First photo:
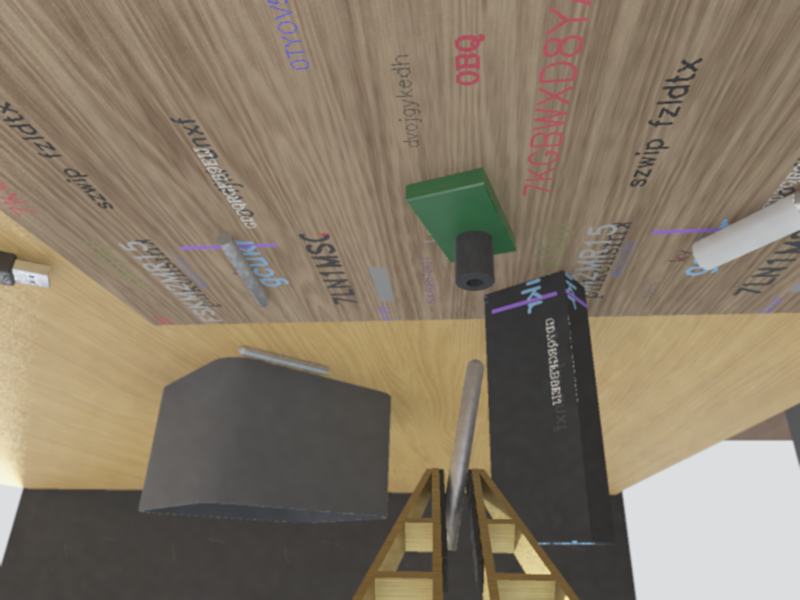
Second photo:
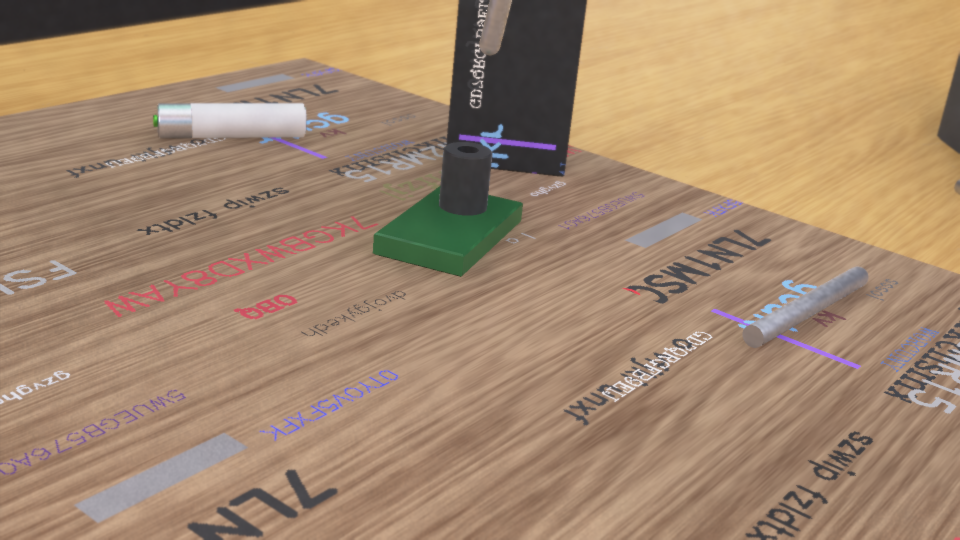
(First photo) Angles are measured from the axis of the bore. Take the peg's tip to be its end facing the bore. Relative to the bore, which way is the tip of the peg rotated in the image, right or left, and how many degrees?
Right, 10.3 degrees

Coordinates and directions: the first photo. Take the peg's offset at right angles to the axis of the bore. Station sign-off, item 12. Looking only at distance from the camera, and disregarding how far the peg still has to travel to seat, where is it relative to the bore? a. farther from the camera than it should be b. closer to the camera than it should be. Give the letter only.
a

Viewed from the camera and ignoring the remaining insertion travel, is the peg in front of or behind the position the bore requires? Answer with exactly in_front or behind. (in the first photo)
behind
